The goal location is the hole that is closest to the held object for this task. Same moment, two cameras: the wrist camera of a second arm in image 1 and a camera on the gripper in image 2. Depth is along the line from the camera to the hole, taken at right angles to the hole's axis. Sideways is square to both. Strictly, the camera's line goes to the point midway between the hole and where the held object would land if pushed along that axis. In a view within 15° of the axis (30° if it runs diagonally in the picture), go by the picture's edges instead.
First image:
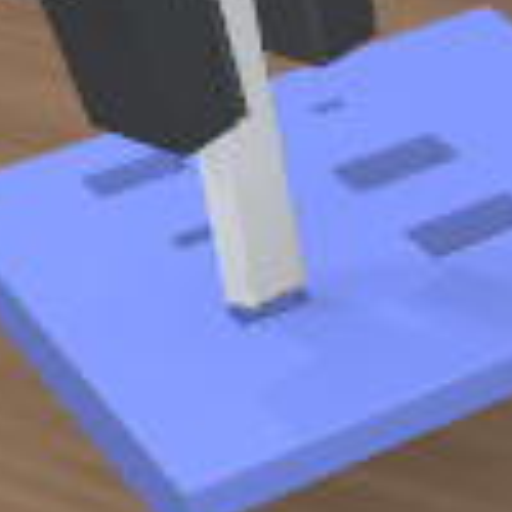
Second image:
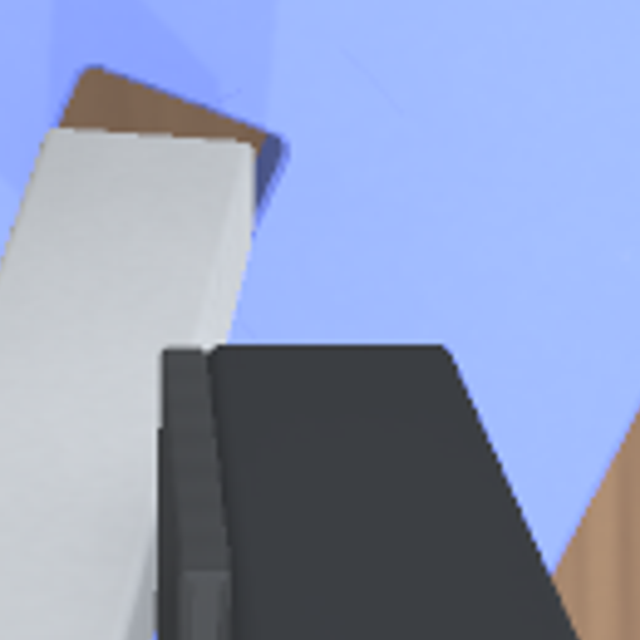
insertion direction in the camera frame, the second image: [0.05, -0.51, 0.86]

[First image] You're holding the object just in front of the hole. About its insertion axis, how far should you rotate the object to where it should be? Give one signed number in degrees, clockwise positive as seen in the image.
+21°
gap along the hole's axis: 0.9 mm

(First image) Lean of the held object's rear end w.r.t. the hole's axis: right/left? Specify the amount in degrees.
3 deg right
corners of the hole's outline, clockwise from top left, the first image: [225, 308], [293, 281], [312, 299], [243, 326]
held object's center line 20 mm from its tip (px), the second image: [78, 420]
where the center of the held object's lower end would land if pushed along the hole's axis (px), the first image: [268, 300]
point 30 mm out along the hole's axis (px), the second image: [152, 479]
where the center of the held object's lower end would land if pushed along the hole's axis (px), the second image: [150, 175]
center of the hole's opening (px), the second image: [162, 161]

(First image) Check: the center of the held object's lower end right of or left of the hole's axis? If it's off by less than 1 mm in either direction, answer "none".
none
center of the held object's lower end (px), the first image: [266, 295]

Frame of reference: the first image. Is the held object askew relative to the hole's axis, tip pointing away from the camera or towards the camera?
towards

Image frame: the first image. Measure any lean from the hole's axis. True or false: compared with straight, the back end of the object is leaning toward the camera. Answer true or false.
false
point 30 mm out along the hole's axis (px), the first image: [219, 106]
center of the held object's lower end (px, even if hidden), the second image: [150, 183]

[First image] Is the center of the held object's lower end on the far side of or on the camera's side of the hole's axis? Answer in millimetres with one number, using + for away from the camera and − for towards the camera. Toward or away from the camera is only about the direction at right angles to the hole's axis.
0.8

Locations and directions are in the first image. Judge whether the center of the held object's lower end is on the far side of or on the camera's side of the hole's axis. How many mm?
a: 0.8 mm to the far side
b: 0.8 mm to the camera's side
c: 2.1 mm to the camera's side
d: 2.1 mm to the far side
a
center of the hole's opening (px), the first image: [268, 303]
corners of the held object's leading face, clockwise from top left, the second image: [59, 133], [242, 146], [240, 232], [59, 218]
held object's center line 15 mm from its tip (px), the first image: [246, 191]

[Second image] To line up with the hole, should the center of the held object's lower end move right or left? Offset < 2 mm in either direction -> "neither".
neither
